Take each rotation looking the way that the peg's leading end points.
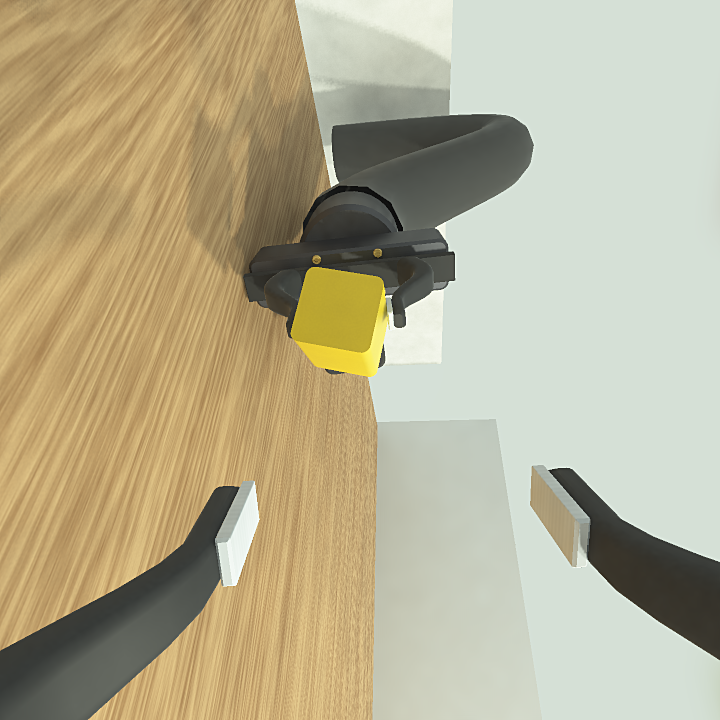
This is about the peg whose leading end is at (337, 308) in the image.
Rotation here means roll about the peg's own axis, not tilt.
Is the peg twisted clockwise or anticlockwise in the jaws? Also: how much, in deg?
anticlockwise, 16.8°
